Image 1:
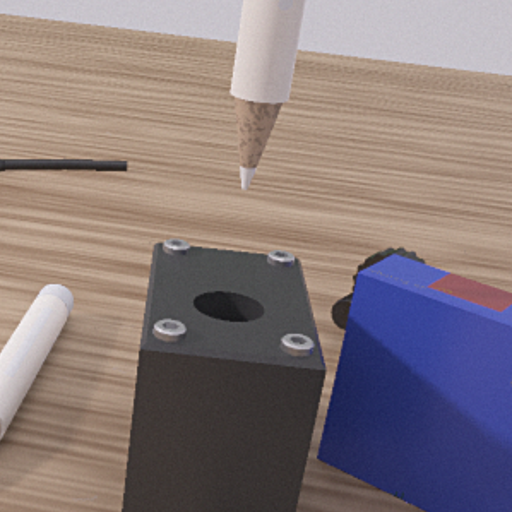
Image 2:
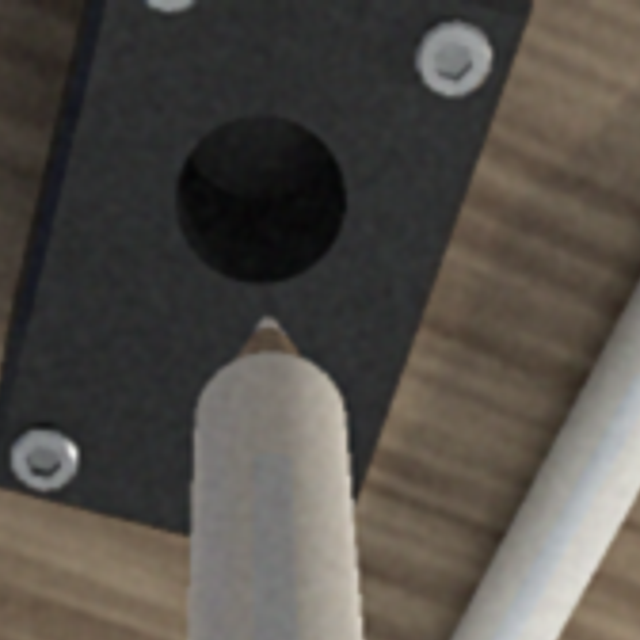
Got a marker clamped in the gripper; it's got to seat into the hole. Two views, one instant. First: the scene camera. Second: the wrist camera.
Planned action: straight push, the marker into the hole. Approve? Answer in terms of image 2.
Yes. It's lined up and straight, so slide it straight in.

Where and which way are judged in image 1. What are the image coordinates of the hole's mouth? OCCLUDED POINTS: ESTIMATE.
(228, 306)

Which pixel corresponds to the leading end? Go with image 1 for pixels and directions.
(244, 188)

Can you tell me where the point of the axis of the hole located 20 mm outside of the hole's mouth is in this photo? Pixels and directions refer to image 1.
(242, 215)

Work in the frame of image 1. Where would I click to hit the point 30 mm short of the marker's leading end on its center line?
(269, 30)

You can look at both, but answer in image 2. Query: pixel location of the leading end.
(267, 323)

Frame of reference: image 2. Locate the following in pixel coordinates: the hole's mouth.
(260, 201)

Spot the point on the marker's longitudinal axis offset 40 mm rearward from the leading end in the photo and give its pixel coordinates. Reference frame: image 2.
(273, 566)

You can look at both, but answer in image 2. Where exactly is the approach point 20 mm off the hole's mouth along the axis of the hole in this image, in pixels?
(262, 292)

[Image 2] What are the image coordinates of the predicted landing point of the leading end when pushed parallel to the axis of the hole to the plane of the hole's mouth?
(265, 204)

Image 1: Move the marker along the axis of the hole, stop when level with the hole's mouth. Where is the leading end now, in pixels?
(226, 305)

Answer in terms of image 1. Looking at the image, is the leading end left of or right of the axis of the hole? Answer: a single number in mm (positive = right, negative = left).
-0.5

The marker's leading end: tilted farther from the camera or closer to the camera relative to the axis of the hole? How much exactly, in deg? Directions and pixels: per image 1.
Farther, 1°
